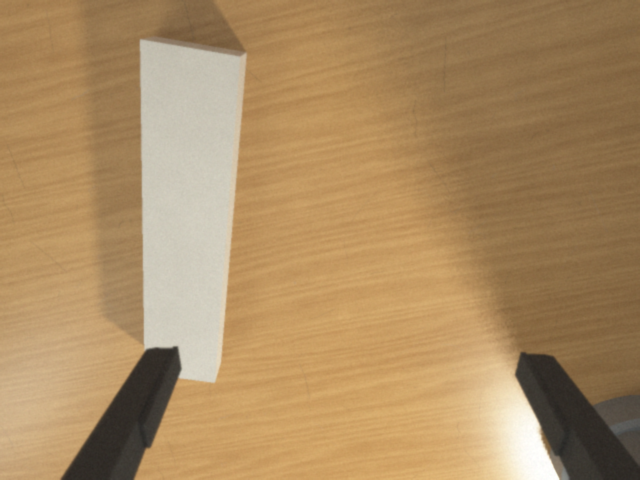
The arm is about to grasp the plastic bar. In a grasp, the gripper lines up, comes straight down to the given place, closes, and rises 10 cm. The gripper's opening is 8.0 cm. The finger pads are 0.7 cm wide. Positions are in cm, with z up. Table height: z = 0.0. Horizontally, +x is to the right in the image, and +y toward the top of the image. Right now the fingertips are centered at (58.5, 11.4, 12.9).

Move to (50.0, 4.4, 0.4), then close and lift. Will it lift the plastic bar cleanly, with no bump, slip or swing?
Yes.

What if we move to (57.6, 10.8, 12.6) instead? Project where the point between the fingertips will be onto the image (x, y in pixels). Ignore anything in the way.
(308, 371)

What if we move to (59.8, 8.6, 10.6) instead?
(384, 380)

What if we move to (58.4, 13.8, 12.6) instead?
(343, 264)

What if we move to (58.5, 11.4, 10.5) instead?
(344, 303)
